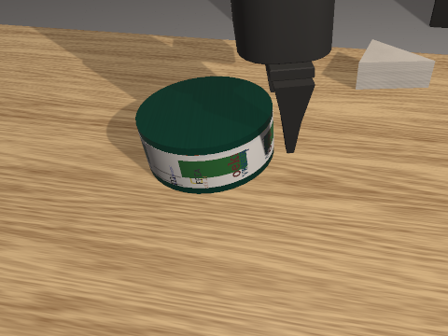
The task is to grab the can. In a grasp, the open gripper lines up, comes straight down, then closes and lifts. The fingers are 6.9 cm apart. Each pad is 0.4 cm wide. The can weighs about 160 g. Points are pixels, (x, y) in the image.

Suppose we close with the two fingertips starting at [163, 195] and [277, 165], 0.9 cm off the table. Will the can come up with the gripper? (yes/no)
no
